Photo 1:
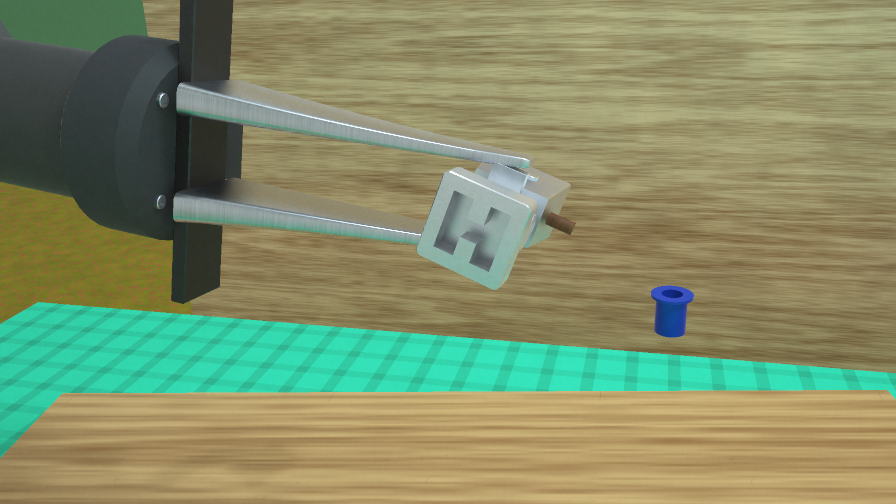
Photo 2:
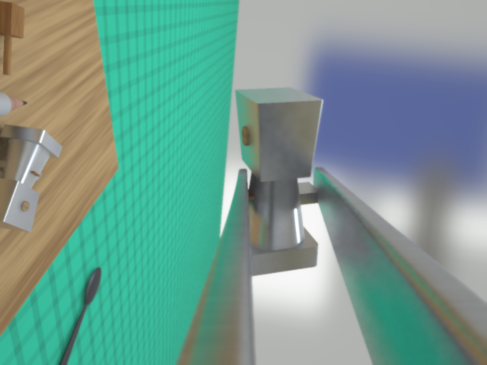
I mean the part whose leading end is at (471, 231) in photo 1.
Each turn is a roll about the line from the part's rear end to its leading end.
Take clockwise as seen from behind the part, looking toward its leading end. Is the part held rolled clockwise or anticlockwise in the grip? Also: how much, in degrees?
14° anticlockwise
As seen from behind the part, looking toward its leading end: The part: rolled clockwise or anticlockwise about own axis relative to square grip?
Anticlockwise
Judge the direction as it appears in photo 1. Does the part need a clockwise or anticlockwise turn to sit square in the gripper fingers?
Anticlockwise
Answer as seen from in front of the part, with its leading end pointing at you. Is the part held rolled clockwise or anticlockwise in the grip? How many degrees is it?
14° clockwise
